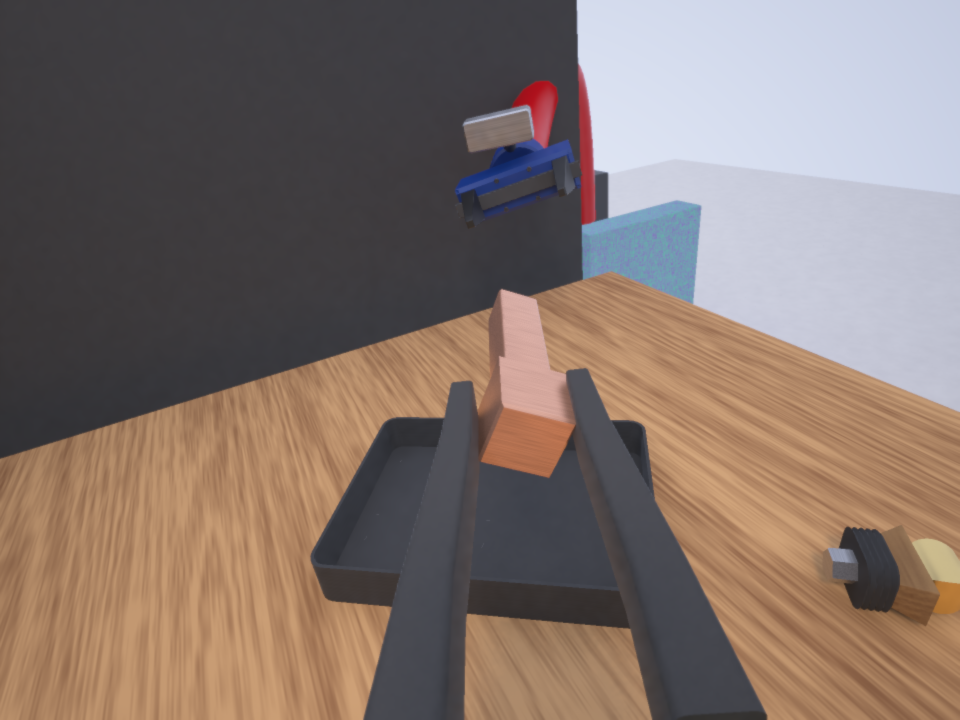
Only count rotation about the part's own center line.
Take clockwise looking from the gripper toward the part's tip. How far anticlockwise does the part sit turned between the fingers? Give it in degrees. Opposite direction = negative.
-25
